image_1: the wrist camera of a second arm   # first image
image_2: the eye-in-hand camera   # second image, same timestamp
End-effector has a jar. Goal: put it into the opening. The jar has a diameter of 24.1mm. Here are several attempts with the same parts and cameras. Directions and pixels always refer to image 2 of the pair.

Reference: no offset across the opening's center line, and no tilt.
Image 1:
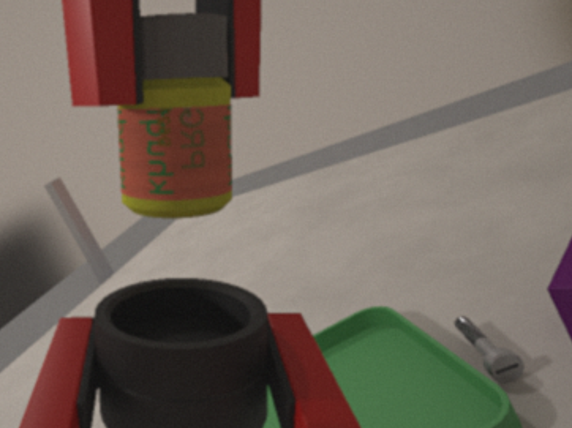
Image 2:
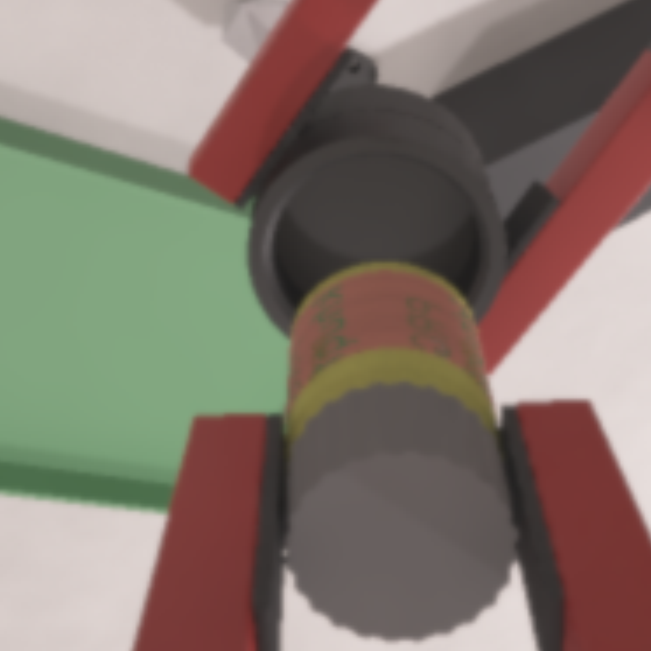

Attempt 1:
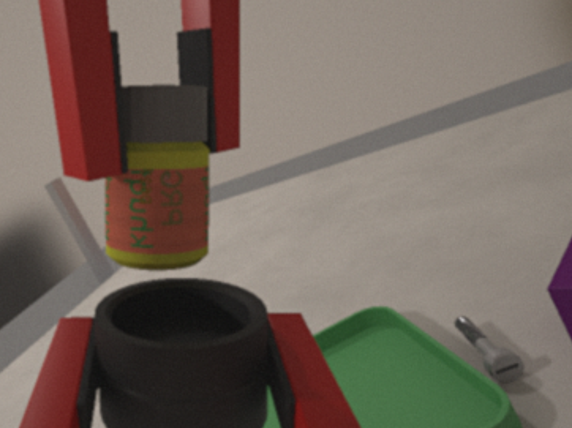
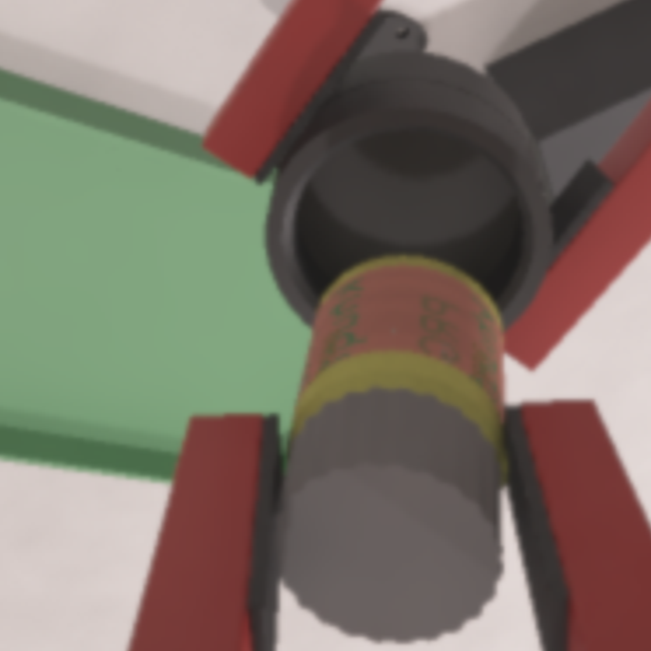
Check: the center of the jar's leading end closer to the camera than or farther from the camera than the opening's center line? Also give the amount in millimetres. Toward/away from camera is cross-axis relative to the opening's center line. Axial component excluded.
Farther, 8 mm
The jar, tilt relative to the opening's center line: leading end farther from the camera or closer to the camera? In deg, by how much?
Closer, 2 degrees

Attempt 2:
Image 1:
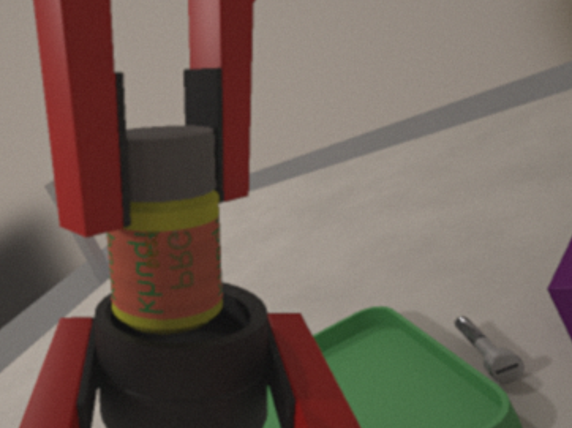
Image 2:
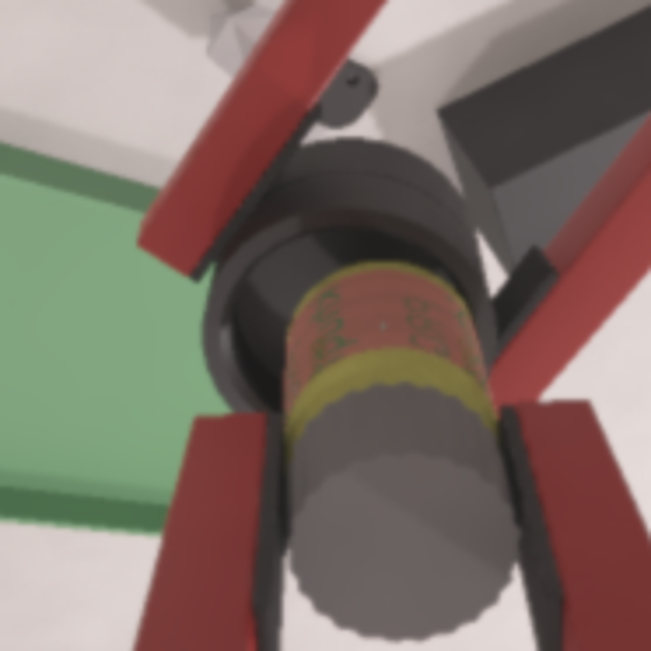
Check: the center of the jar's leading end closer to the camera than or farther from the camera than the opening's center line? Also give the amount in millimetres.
Closer, 1 mm
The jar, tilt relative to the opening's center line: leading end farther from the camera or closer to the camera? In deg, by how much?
Farther, 1 degree
